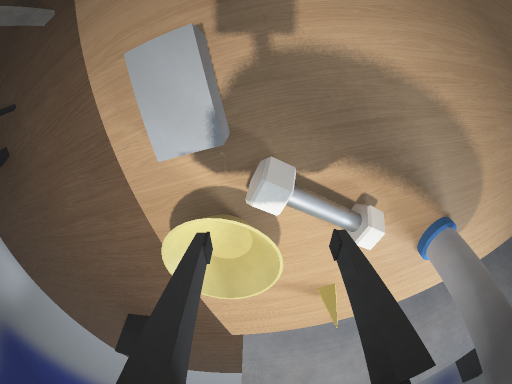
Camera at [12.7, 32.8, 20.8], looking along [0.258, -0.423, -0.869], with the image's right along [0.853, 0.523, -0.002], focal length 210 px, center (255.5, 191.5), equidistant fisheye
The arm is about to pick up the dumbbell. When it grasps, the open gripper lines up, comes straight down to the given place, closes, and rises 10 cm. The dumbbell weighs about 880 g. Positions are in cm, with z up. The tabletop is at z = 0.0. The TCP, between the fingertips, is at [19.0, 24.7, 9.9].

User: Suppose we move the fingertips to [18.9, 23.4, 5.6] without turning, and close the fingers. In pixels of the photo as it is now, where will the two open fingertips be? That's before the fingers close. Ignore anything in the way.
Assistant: [212, 216] and [307, 215]

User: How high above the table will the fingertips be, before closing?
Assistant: 5.6 cm

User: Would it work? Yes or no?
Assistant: No
